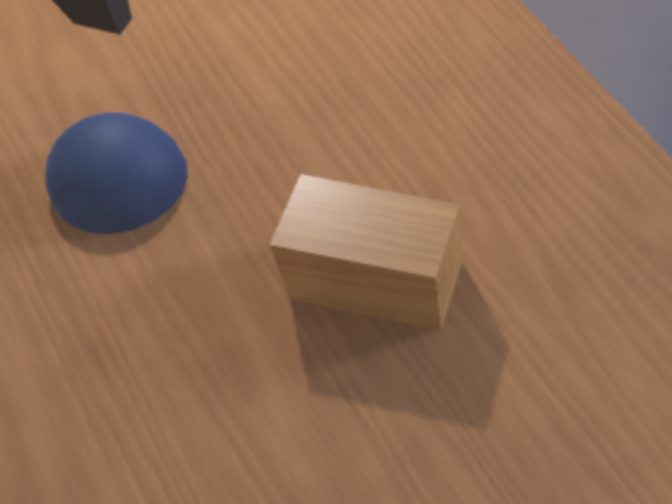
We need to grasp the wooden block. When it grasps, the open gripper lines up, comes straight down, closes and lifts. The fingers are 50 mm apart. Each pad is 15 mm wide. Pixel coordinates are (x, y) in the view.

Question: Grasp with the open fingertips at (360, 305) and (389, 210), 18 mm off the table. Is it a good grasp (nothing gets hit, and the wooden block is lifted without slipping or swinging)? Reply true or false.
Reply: true
